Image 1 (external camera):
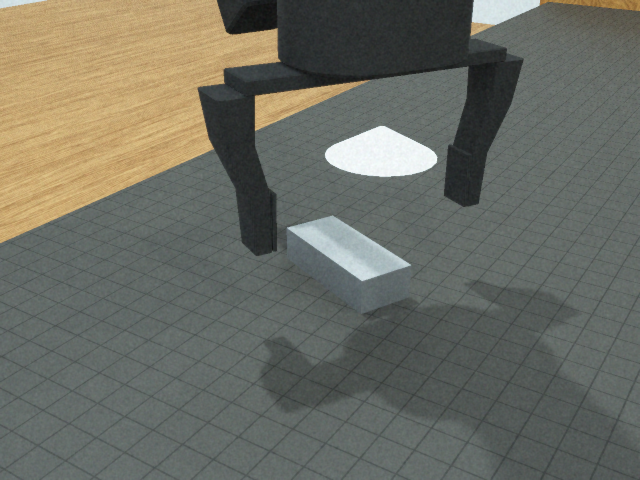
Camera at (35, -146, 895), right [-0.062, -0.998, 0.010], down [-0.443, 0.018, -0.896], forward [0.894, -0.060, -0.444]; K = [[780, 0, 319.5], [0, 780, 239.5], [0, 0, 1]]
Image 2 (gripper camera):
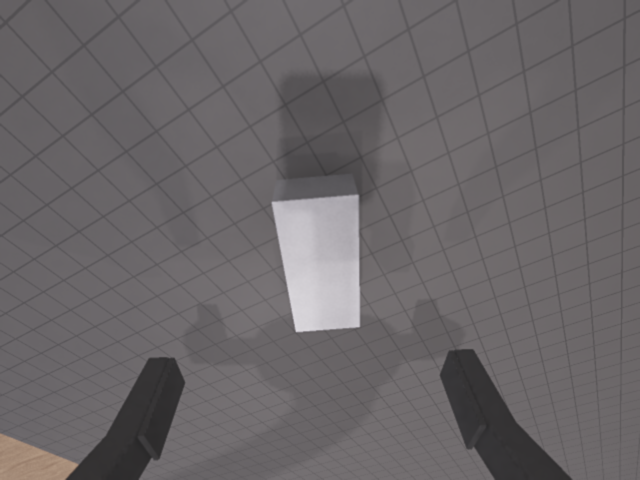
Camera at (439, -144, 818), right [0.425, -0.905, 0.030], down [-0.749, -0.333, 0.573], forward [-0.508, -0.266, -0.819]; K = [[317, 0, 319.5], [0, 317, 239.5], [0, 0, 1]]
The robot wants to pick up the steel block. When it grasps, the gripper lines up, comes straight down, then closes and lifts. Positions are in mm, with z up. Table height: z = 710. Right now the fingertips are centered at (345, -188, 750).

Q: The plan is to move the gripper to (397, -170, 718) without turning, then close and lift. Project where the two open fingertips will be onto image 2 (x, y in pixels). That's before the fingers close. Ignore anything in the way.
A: (190, 193) and (463, 189)

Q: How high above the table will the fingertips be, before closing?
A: 8 mm

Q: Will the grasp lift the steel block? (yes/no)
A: yes

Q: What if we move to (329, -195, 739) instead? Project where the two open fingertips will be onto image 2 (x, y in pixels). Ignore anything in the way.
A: (199, 369) and (423, 363)

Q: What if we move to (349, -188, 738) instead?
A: (193, 334) and (438, 328)

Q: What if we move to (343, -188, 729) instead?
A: (196, 326) and (421, 321)

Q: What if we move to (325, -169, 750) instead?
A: (119, 387) and (371, 380)

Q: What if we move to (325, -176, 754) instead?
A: (134, 399) and (388, 392)

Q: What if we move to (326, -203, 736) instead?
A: (217, 370) and (432, 365)
